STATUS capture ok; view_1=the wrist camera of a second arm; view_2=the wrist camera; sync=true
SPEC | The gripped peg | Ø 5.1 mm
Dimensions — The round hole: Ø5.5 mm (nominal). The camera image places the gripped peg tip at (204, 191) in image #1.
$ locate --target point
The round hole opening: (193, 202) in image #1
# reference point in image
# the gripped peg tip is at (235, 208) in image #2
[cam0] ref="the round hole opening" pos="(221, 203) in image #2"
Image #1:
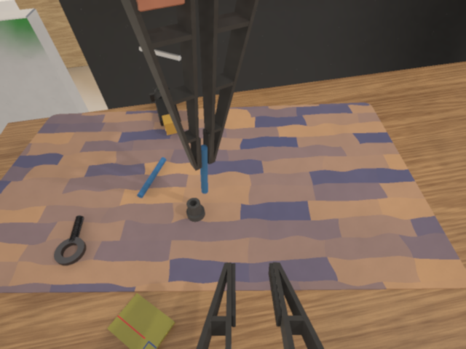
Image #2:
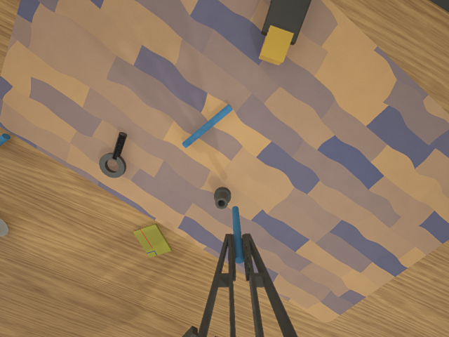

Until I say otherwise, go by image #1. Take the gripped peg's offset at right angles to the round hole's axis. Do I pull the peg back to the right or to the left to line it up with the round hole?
left

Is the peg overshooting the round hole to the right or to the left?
right

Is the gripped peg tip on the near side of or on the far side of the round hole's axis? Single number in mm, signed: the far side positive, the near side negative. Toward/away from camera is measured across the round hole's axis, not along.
+3.1

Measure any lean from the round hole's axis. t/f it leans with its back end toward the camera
true

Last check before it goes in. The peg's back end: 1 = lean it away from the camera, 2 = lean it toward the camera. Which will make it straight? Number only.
1

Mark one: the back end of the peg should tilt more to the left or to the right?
left

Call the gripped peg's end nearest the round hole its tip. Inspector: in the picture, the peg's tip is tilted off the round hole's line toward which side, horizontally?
Left
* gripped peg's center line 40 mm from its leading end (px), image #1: (203, 153)
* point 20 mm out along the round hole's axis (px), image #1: (188, 185)
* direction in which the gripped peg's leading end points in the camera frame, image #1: [-0.06, 0.64, 0.77]
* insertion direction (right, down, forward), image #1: [0.05, 0.67, 0.74]
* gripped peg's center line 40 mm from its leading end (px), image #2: (238, 252)
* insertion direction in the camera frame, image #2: [0.06, -0.35, 0.94]
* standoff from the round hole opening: 6.1 mm
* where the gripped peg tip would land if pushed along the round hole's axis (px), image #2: (235, 204)
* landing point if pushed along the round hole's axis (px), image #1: (205, 196)
